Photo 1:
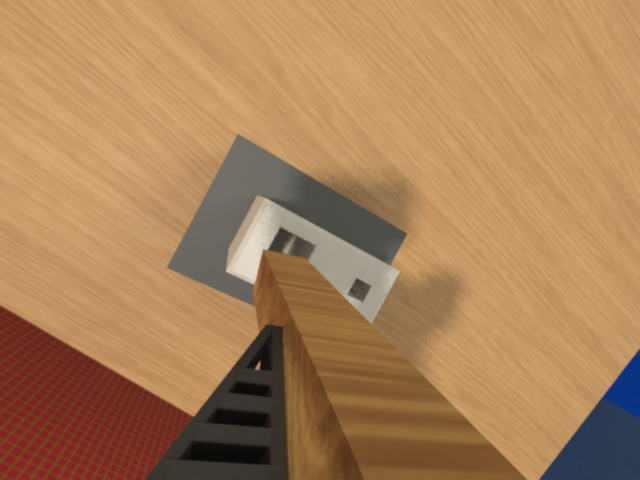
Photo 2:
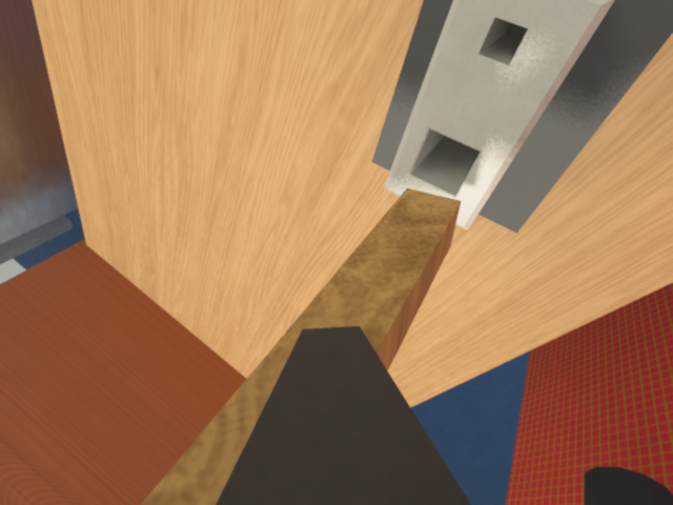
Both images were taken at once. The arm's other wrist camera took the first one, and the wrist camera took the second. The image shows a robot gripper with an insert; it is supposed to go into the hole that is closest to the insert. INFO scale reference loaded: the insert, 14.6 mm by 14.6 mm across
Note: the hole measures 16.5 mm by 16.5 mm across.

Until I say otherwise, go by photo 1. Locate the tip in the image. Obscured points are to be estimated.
(279, 274)
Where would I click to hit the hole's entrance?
(288, 254)
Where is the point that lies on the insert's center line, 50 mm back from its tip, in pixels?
(310, 336)
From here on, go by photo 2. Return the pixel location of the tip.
(430, 216)
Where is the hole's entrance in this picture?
(442, 164)
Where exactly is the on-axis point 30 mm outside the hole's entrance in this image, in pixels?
(409, 208)
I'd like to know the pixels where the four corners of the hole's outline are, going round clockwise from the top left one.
(429, 129), (480, 152), (455, 197), (409, 175)
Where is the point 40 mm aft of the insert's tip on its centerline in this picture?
(368, 310)
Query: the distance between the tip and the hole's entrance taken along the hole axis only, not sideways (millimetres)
22.0 mm
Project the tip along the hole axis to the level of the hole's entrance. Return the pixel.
(451, 183)
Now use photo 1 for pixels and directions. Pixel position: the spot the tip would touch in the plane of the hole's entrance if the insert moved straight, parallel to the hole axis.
(272, 260)
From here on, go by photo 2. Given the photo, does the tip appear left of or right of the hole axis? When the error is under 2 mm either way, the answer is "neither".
right
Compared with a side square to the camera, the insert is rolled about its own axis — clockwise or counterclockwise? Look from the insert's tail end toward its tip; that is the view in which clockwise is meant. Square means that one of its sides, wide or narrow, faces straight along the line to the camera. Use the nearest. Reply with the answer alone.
counterclockwise
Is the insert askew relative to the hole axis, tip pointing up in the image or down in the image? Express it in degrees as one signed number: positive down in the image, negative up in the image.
0
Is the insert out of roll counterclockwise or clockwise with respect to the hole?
counterclockwise
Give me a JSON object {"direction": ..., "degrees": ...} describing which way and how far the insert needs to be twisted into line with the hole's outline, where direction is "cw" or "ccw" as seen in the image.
{"direction": "cw", "degrees": 15}
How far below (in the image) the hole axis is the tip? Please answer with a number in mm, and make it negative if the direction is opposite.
5.7
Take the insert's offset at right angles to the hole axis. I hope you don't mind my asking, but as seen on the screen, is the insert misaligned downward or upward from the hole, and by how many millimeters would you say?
Downward, 5.7 mm
